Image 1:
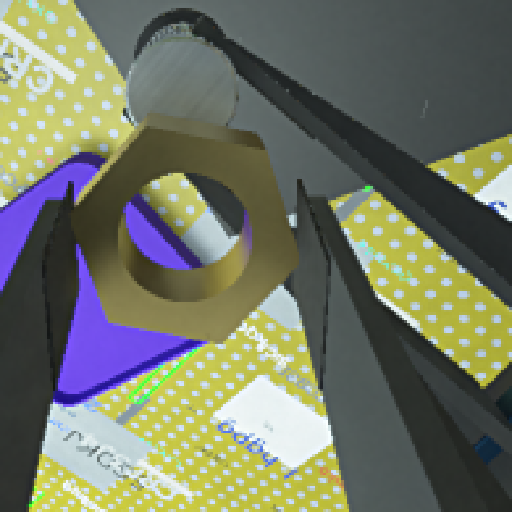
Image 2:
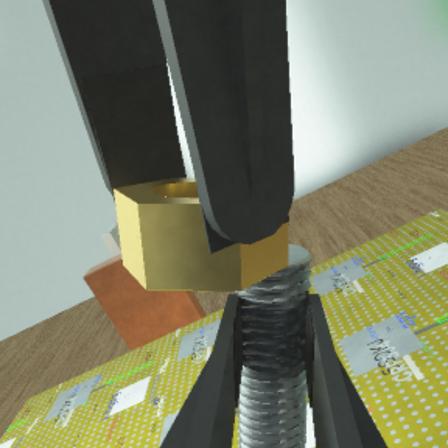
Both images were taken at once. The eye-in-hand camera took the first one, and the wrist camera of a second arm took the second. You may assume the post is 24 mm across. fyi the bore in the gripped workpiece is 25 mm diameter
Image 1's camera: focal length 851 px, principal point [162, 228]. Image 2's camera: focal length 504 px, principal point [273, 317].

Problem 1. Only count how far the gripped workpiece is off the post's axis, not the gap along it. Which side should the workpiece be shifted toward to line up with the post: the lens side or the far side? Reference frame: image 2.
the far side

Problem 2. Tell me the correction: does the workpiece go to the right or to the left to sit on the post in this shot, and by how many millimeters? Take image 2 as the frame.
To the right, 19.0 millimeters
